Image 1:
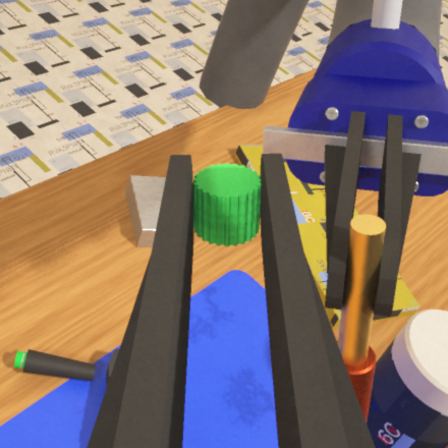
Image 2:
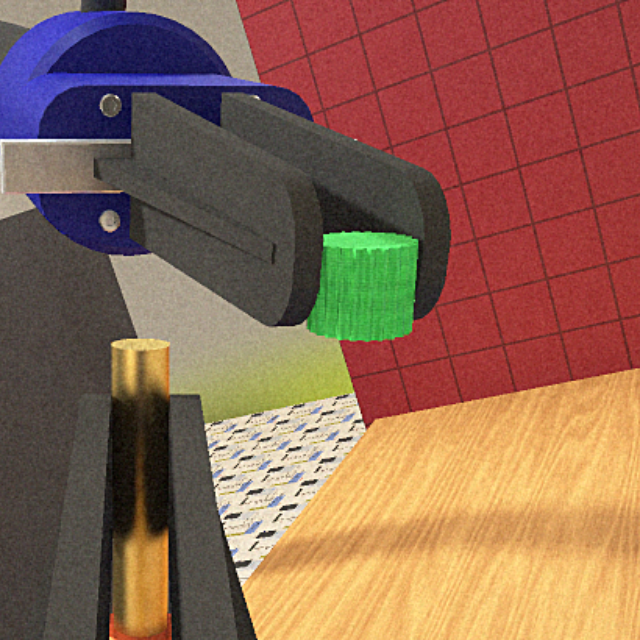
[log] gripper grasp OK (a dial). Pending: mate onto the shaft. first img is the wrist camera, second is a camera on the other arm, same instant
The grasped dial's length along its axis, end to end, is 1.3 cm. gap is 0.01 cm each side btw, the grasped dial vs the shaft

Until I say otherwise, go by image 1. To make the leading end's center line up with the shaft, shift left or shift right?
Right

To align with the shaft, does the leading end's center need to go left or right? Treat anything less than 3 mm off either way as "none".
Right

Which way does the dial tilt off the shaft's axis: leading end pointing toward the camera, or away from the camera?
Toward

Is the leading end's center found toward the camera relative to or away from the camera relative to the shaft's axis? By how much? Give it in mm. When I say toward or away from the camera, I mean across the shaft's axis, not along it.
Toward, 5.6 mm
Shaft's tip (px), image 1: [368, 224]
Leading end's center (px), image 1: [226, 227]
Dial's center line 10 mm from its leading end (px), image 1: [227, 192]
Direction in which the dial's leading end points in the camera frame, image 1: [-0.03, 0.85, 0.52]
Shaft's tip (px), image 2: [140, 344]
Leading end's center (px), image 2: [358, 328]
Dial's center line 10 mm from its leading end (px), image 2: [362, 262]
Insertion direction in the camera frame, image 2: [0.00, 0.95, 0.31]
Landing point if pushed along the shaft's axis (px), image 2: [358, 332]
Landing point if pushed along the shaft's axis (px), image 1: [226, 229]
